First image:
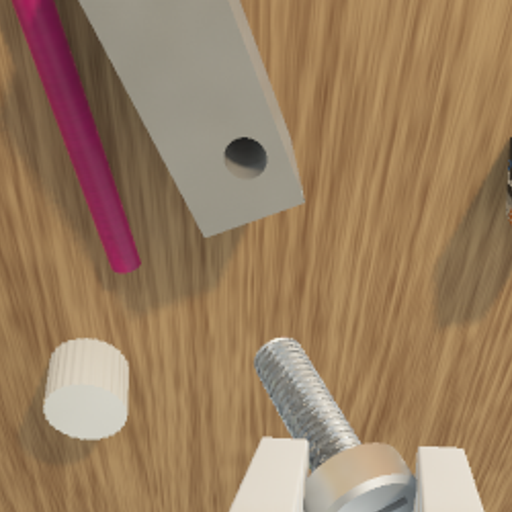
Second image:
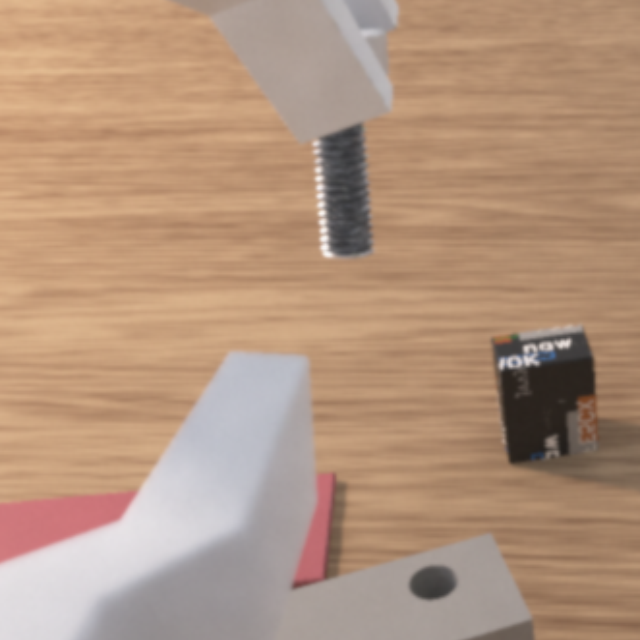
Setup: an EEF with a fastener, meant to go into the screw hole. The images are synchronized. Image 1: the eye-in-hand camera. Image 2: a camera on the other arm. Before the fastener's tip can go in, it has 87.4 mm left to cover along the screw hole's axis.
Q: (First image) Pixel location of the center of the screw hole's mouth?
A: (245, 158)

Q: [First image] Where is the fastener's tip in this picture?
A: (276, 356)

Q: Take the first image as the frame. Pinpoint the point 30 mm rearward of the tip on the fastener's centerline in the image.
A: (344, 471)

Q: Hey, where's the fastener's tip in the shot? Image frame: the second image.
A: (348, 253)

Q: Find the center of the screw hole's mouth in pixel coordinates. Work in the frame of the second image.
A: (433, 582)

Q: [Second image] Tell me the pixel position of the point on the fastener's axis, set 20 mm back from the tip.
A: (340, 145)

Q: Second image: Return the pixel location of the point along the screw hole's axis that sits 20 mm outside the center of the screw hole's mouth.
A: (422, 518)

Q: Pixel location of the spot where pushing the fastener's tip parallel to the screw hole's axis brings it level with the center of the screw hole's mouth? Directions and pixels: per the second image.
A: (409, 583)

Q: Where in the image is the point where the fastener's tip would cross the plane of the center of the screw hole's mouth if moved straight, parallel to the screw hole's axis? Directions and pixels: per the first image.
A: (244, 137)

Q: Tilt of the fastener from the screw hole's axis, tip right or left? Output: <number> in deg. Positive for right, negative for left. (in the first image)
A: -16.2

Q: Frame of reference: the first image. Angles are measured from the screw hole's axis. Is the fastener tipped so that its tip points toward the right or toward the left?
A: Its tip points toward the left.

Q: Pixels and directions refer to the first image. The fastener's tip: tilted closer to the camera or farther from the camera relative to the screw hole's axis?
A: closer

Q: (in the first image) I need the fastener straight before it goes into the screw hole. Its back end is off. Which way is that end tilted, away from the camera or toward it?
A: Away from the camera.

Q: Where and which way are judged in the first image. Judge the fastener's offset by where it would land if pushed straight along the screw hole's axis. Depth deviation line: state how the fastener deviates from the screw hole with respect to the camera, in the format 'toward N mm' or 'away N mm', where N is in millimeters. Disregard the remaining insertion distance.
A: toward 6 mm

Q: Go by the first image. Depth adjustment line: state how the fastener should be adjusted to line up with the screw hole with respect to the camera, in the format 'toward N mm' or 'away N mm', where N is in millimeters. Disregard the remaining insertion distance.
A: away 6 mm

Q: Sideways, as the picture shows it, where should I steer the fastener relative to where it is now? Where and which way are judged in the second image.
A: Further right
